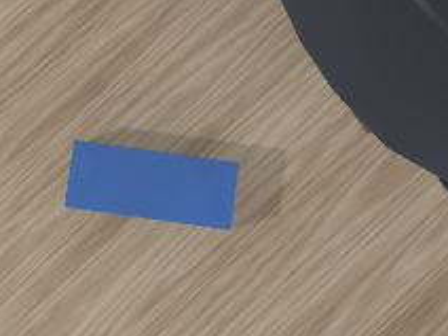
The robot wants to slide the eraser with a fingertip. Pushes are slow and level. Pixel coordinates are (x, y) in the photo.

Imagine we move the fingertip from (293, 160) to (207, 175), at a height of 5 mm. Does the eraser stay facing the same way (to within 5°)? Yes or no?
Yes

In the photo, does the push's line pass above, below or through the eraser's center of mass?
Through it

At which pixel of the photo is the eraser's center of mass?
(152, 185)

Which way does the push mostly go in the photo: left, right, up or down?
left
